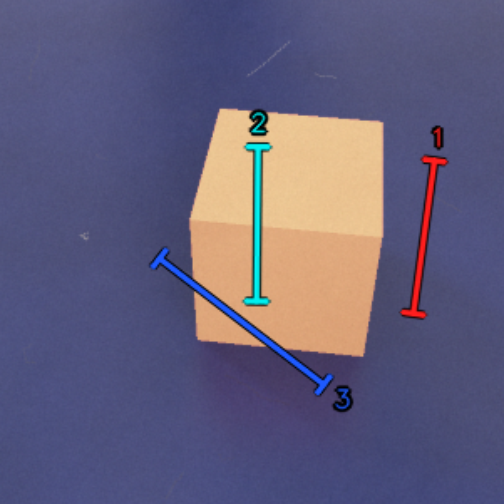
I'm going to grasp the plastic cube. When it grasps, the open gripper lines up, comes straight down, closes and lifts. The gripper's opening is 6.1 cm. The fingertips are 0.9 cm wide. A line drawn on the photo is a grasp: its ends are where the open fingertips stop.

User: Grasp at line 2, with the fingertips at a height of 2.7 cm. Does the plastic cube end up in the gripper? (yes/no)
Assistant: yes
